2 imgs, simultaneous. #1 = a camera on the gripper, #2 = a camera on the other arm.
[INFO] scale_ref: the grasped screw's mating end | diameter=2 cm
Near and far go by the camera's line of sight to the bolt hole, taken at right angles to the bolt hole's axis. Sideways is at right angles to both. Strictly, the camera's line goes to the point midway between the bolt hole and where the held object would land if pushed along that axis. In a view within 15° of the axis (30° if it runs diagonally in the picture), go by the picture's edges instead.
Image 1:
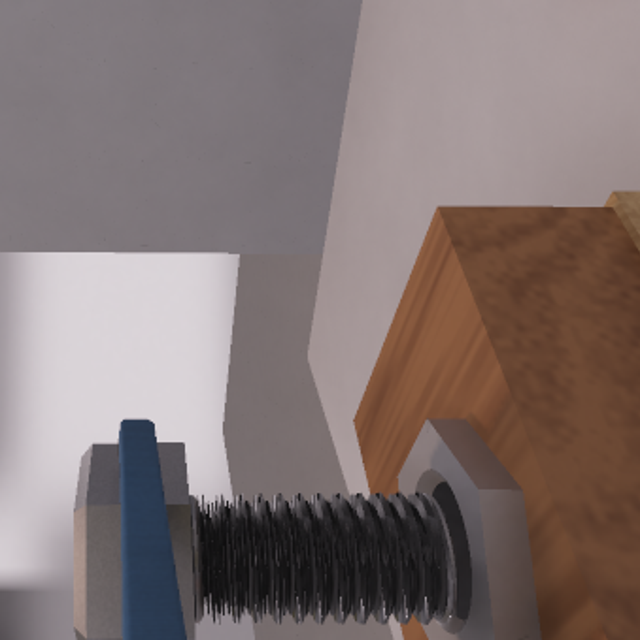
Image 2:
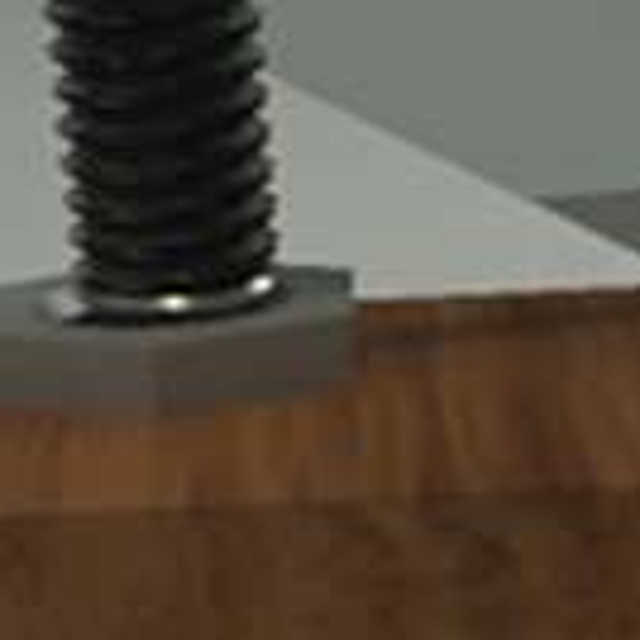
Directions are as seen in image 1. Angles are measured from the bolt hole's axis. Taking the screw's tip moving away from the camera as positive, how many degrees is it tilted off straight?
-3°
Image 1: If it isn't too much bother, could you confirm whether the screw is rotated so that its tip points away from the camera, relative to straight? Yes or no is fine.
No
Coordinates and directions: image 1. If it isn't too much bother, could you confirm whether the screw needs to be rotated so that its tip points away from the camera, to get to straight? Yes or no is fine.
Yes
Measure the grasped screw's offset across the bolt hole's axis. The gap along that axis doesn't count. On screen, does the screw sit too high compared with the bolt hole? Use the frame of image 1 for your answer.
No
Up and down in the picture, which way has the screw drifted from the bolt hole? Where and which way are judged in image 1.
Down
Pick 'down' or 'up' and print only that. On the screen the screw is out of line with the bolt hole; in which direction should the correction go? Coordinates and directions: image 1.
up
